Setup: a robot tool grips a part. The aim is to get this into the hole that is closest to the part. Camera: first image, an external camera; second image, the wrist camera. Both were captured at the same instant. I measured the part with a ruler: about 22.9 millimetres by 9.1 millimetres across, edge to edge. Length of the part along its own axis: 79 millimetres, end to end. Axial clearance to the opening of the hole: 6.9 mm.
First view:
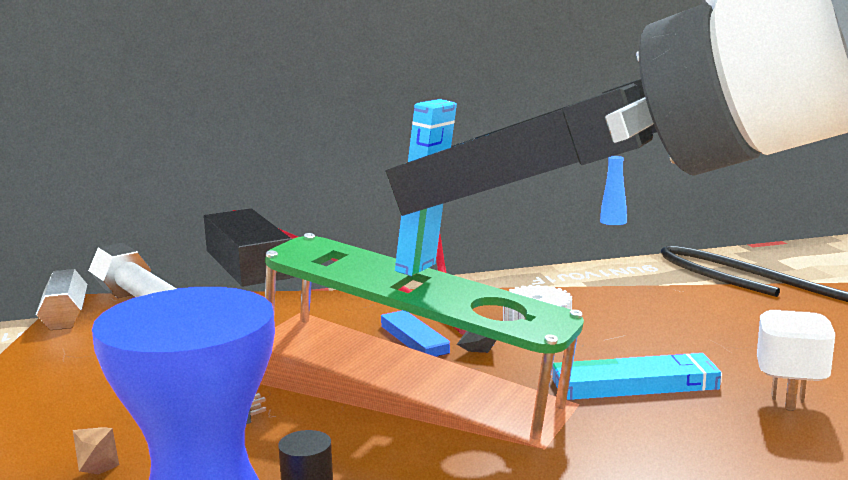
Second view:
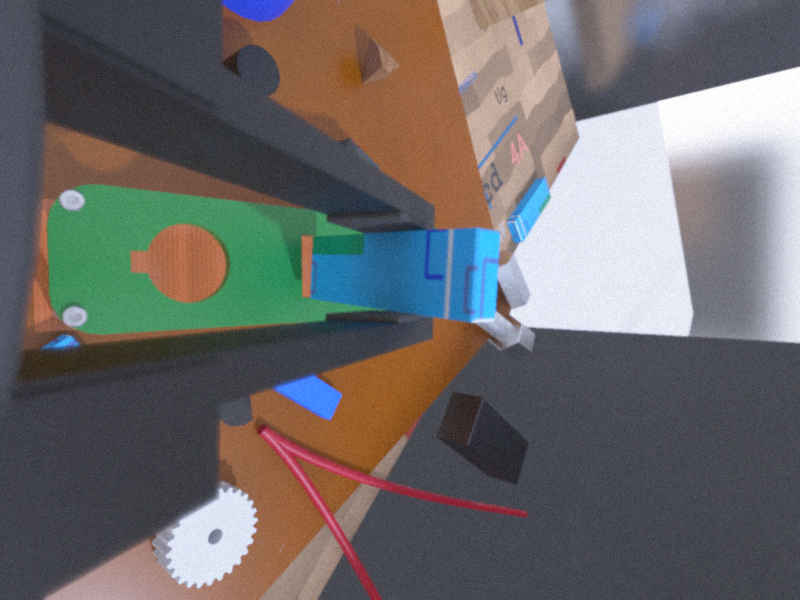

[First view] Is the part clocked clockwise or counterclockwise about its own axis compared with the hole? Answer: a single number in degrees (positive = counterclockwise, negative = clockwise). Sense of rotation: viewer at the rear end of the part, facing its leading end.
-1

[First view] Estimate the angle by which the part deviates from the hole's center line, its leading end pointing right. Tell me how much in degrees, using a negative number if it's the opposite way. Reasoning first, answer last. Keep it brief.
Leading end at x=415, y=268
50 mm back along its center line: x=428, y=165
If it were straight, that would be at x=425, y=166
The difference has a component of 2.6 px right
At about 2.21 px/mm, that's 2.6 / 2.21 = 1.2 mm
Its rear end leans asin(1.2 / 50) = 1° that way, so its leading end points left
Answer: -1

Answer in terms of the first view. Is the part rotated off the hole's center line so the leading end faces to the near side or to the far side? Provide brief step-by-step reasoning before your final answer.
Leading end at x=415, y=268
50 mm back along its center line: x=428, y=165
If it were straight, that would be at x=425, y=166
The difference has a component of 1.6 px to the far side
At about 0.61 px/mm, that's 1.6 / 0.61 = 2.6 mm
Its rear end leans asin(2.6 / 50) = 3° that way, so its leading end points to the near side
Answer: Near side
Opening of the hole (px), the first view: x=411, y=282
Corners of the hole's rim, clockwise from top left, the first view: x=389, y=287, x=413, y=272, x=432, y=277, x=408, y=293
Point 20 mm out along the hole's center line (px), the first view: x=415, y=242
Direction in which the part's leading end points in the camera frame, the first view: [-0.12, 0.95, 0.30]
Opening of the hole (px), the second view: x=313, y=266
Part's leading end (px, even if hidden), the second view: x=321, y=268
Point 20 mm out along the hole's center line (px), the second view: x=342, y=264
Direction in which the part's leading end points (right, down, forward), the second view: [-0.65, -0.08, 0.75]
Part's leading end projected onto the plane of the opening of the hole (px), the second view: x=311, y=268
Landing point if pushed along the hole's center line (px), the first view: x=413, y=282
